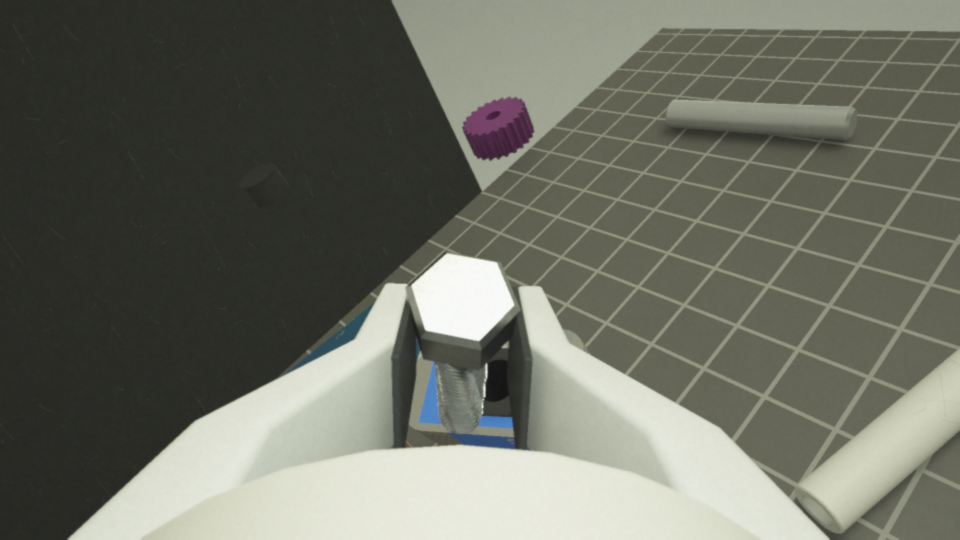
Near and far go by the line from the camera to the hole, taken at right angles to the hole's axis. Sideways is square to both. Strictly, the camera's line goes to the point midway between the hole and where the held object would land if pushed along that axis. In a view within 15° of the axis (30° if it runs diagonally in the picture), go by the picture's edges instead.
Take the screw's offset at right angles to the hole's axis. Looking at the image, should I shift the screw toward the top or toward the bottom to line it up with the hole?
Shift it toward the top of the image.
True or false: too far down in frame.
True
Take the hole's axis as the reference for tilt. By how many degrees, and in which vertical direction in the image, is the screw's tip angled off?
17° down
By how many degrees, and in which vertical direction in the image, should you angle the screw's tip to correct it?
17° up
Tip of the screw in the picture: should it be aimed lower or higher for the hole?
higher
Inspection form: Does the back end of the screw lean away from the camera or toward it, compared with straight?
The back end leans 21° toward the camera.
